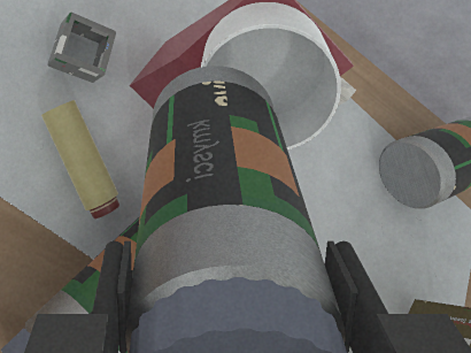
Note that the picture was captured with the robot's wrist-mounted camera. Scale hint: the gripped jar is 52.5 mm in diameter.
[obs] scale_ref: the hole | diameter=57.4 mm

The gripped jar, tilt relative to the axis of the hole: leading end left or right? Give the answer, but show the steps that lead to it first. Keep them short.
Leading end at (213,118)
50 mm back along its center line: (220,194)
If it were straight, that would be at (205,188)
The difference has a component of 14.9 px right
At about 2.94 px/mm, that's 14.9 / 2.94 = 5.1 mm
Its rear end leans asin(5.1 / 50) = 6° that way, so its leading end points left
=> Left
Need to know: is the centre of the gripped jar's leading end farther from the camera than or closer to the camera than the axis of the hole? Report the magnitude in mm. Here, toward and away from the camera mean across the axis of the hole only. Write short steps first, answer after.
Leading end at (213,118), hole at (267,92)
Gap along the axis ≈ 5.1 mm
Pushed straight in, it lands at (213,113)
Its miss has a component of 21.7 px farther from the camera
Scale that way ≈ 2.06 px/mm
Offset = 21.7 / 2.06 = 10.5 mm
=> Farther, 10.5 mm
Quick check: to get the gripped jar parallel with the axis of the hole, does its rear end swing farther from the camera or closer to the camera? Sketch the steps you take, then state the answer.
If it were straight, the gripped jar would be seen about 28° from end-on
It's seen about 31° from end-on
Its rear end leans 31 - 28 = 3° farther from the camera, so its leading end points closer to the camera
=> Closer
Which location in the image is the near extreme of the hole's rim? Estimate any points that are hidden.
(269,28)
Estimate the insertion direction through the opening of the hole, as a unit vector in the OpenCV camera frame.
[0.13, -0.39, 0.91]
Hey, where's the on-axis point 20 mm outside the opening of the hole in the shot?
(270,113)
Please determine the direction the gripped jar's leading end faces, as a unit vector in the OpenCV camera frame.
[0.02, -0.44, 0.90]
